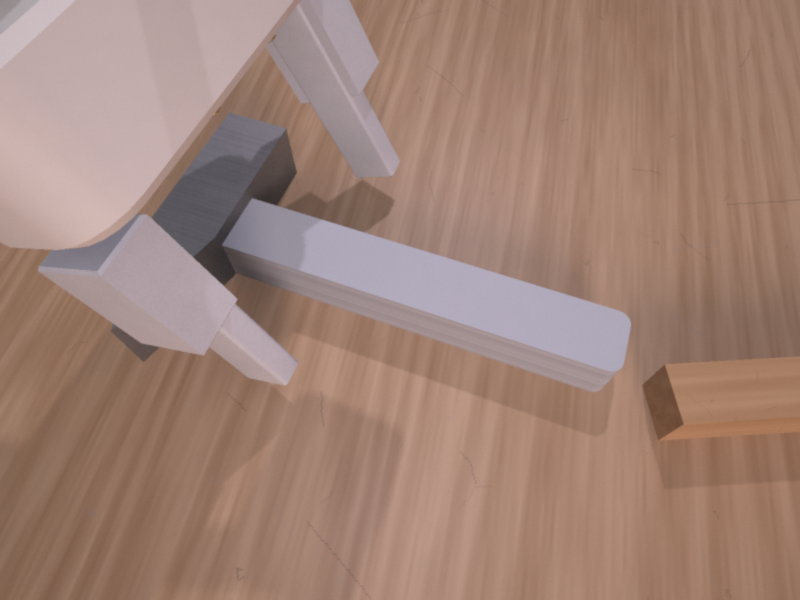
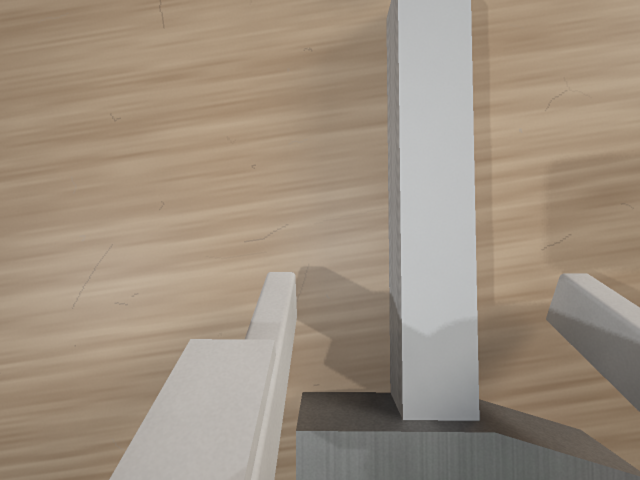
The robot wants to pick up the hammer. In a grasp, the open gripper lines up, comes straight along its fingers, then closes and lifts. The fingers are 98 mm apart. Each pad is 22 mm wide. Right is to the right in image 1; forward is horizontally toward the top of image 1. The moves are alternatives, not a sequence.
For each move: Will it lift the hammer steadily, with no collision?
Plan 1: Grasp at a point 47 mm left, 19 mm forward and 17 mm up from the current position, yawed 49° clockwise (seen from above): No
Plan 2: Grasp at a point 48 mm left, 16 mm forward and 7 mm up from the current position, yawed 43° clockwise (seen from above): No
